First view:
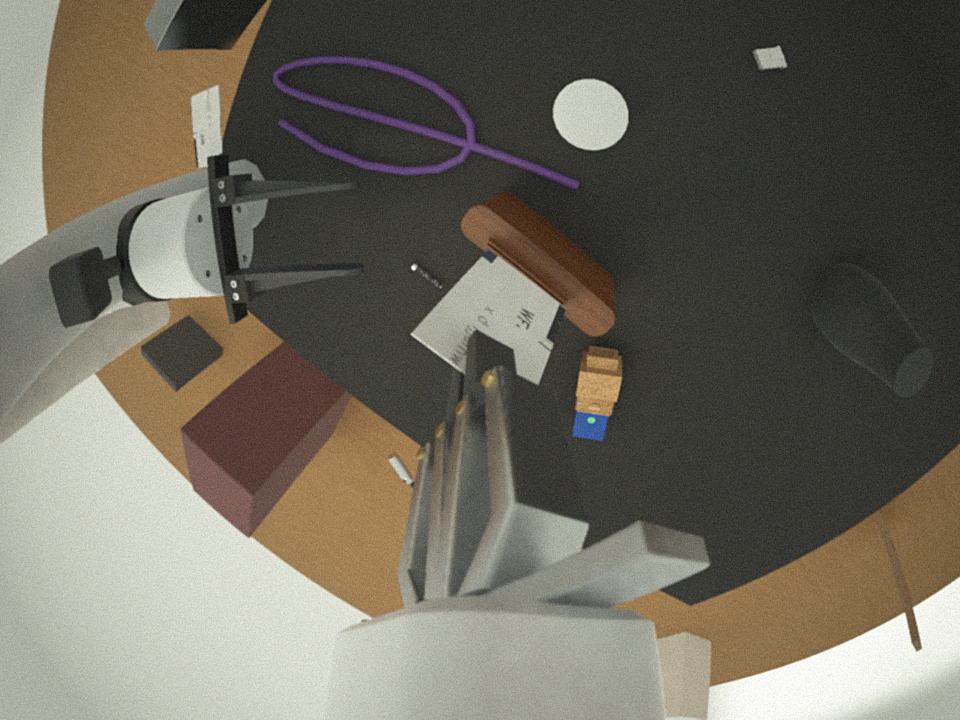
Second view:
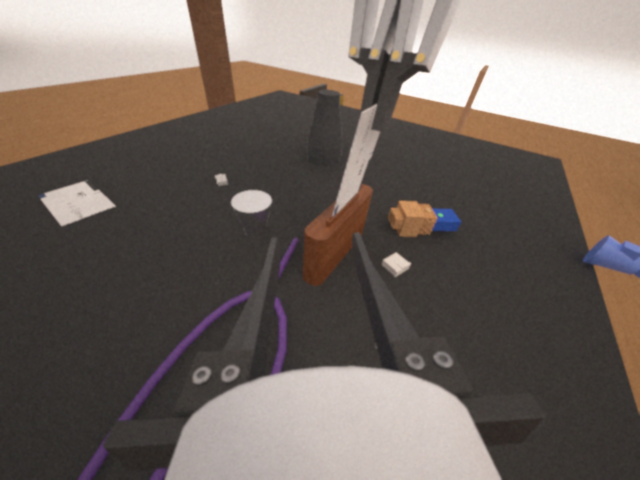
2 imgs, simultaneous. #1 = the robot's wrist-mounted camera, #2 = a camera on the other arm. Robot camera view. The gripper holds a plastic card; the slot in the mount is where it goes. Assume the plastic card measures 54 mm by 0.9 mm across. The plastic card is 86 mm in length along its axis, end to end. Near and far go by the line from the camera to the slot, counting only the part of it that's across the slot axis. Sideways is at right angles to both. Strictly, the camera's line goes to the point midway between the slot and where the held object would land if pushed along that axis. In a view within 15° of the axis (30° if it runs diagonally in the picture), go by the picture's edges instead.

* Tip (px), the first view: (527, 279)
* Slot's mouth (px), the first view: (526, 273)
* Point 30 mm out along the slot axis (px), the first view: (514, 293)
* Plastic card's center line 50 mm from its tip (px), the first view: (499, 326)
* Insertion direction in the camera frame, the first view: [0.30, -0.52, 0.80]
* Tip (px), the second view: (346, 202)
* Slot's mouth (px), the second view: (343, 205)
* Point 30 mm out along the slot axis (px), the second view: (348, 176)
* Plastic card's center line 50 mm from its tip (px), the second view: (362, 152)
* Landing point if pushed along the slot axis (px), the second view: (346, 204)
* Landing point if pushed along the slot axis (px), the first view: (528, 277)

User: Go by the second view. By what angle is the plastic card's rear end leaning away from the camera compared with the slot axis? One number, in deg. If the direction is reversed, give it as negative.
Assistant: -3

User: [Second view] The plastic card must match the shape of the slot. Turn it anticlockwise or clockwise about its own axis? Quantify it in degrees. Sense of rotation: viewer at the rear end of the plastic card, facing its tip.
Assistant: Clockwise, 1 degree

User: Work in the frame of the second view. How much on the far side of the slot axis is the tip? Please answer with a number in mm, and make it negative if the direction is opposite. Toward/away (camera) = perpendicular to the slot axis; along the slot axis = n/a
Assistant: 2

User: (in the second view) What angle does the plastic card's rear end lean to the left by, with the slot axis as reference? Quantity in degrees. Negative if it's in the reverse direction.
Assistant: -7

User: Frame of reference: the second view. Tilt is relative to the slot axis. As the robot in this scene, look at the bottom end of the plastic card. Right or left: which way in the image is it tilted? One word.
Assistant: left

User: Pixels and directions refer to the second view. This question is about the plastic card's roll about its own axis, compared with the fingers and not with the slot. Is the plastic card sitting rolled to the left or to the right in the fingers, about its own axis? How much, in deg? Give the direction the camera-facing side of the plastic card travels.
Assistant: 0 degrees
